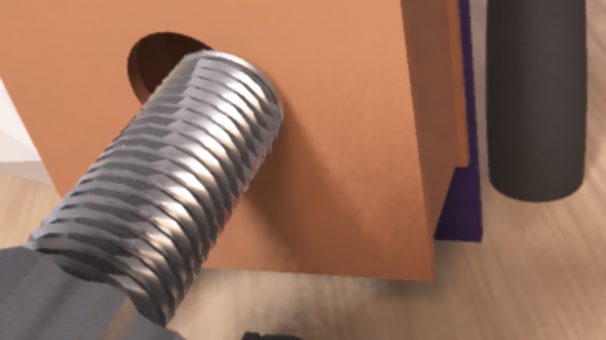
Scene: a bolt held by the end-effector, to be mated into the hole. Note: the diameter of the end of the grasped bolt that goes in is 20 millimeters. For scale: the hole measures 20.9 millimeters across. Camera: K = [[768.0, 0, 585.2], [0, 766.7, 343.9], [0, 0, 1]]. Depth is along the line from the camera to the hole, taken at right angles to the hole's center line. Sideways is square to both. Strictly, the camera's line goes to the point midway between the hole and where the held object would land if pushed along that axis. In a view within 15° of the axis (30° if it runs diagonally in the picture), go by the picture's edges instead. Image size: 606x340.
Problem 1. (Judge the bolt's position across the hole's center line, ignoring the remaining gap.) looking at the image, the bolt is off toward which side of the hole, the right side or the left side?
the right side
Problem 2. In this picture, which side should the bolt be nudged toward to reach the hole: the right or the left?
It should be nudged toward the left.
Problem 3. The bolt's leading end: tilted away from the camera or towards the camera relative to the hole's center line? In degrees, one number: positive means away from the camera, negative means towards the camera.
-1
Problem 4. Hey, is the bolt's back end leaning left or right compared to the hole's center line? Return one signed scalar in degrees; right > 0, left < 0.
2
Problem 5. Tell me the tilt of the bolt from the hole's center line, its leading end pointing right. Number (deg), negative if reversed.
-2
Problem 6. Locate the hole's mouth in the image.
(187, 89)
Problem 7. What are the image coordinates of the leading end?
(231, 99)
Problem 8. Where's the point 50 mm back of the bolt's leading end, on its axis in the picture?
(102, 281)
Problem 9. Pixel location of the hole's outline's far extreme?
(159, 122)
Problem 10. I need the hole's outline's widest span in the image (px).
134 px
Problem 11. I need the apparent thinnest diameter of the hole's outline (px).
90 px
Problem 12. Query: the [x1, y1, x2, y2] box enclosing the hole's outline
[127, 31, 246, 140]
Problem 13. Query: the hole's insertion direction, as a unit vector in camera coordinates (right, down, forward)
[0.04, -0.69, 0.72]
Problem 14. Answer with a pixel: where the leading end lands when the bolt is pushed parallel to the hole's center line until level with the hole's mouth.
(233, 98)
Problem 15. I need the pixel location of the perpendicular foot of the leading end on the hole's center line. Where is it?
(186, 90)
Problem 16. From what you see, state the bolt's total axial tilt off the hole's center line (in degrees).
2°
